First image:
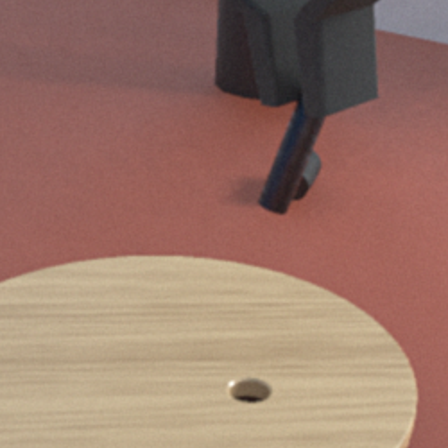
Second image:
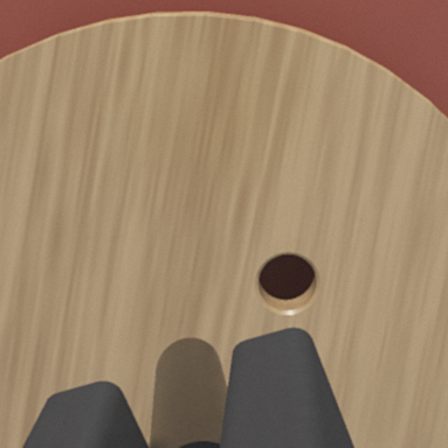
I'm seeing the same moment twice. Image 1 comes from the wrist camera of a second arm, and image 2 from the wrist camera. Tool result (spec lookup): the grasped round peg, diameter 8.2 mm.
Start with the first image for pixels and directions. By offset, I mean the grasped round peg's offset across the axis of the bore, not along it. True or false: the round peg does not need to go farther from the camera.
True

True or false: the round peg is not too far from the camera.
False

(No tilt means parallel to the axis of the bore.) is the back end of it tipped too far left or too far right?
right

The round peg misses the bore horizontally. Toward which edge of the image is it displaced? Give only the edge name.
right

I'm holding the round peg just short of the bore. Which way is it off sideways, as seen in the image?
Right.
